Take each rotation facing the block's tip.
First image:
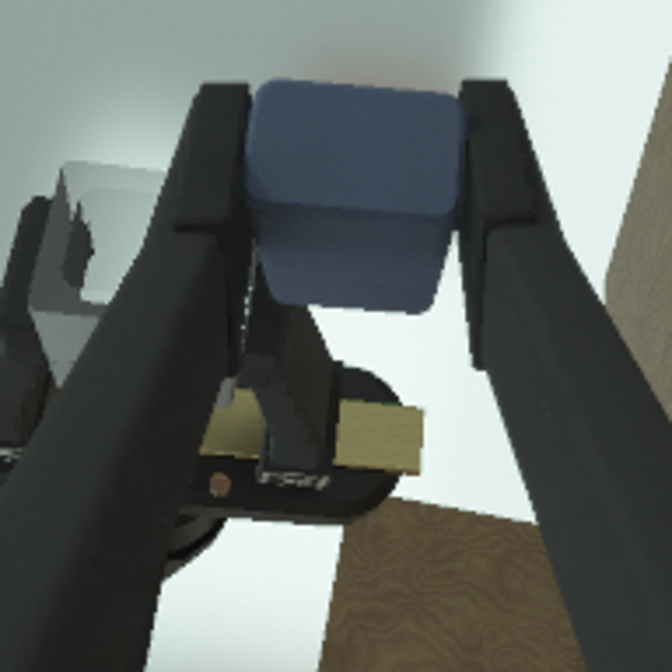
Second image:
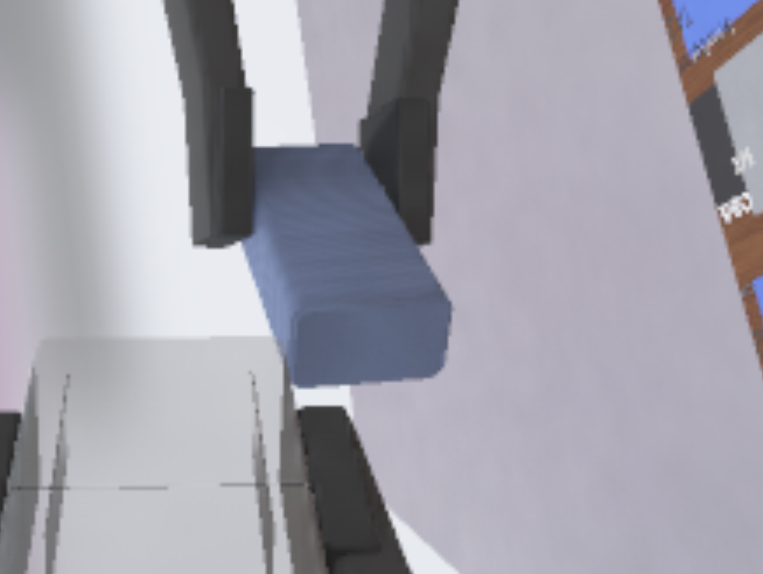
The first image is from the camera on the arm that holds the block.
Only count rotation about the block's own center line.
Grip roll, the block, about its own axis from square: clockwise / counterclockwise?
counterclockwise

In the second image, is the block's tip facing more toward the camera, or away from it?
toward
